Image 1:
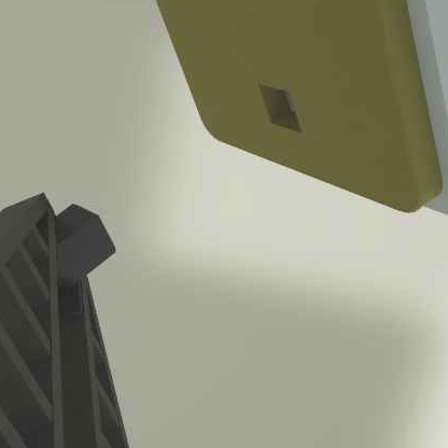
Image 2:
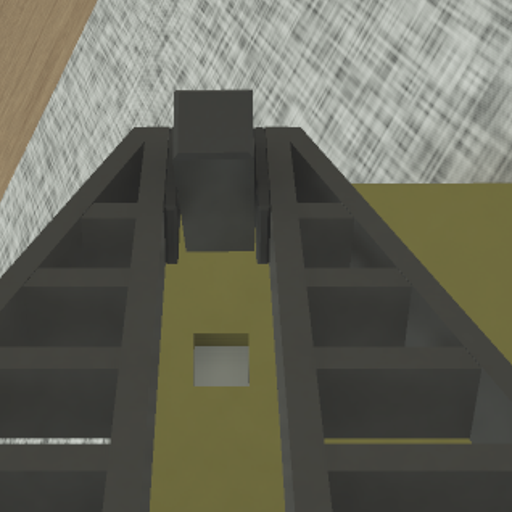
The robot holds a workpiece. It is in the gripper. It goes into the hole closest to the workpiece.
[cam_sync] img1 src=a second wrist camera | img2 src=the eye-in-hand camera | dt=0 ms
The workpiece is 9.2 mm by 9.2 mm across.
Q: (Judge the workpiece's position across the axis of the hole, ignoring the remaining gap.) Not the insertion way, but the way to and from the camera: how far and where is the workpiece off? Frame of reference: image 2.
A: 0.7 mm too far from the camera

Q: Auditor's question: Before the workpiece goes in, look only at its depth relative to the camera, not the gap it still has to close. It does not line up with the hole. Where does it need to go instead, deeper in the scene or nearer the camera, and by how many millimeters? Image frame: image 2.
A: Nearer the camera, 0.7 mm

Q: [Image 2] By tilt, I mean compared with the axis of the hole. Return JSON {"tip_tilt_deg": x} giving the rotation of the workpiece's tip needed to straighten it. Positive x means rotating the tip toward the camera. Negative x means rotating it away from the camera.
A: {"tip_tilt_deg": 7}

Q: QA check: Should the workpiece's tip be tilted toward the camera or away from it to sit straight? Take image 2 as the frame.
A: The tip should be tilted 7° toward the camera.
